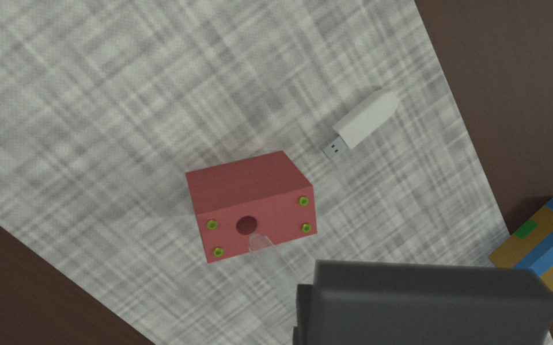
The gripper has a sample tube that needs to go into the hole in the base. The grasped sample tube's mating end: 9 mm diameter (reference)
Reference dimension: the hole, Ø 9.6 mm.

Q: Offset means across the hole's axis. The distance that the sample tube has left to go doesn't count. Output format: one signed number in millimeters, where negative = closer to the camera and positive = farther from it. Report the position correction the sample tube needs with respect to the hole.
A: 1.2
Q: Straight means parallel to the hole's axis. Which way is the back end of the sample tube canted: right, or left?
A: It's canted right.
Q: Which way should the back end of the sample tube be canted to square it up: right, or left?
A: It should be canted left.
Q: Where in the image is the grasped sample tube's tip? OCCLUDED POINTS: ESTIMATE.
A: [252, 235]
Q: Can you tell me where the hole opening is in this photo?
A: [247, 226]
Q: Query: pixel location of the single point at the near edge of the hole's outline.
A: [243, 218]
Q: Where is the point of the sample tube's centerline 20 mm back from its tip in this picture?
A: [270, 259]
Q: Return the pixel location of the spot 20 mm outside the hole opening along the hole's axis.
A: [258, 252]
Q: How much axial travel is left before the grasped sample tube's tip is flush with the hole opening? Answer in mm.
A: 9.6 mm
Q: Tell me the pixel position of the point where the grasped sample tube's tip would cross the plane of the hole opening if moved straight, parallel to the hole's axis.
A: [247, 224]
